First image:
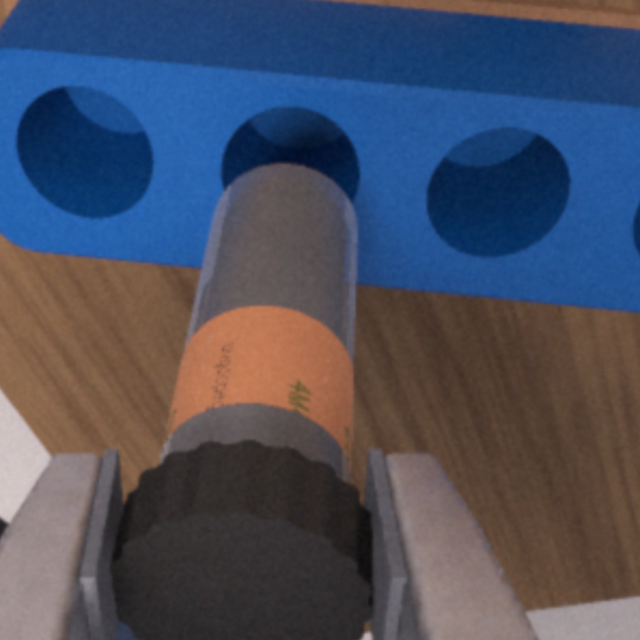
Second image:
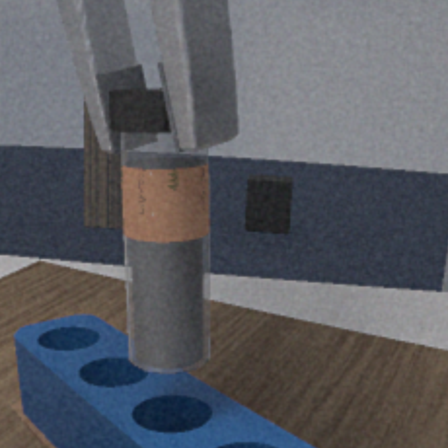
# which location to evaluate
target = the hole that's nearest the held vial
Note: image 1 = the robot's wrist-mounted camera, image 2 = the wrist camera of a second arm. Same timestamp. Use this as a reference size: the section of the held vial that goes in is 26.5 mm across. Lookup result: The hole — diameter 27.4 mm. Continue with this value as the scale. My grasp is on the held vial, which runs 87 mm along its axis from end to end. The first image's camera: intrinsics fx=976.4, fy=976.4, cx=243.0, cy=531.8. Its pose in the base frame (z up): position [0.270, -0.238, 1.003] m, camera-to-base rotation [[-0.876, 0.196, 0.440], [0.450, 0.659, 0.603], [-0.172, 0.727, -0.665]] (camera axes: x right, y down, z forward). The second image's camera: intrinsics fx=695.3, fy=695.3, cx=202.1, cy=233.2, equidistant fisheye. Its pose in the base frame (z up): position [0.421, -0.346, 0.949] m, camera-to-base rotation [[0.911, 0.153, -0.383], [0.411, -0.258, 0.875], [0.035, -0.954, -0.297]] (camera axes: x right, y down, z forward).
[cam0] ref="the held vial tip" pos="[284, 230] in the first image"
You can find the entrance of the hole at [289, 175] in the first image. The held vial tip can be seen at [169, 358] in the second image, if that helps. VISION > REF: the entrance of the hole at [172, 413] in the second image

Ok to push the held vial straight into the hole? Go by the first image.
Yes. It's lined up and straight, so push it straight in.
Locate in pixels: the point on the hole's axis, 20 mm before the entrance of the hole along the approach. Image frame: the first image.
[282, 229]
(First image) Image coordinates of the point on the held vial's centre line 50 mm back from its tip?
[262, 409]
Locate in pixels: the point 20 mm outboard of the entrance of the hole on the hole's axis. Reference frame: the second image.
[170, 359]
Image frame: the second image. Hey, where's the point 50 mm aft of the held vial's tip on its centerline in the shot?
[166, 209]
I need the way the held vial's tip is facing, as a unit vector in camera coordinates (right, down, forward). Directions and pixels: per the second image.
[0.01, 0.97, 0.23]
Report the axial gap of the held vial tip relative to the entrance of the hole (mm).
20.3 mm
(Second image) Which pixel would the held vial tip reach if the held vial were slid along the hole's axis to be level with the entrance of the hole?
[171, 412]
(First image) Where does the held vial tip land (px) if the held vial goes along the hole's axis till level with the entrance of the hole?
[292, 175]
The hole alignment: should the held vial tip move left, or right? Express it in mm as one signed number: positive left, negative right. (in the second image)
-0.3
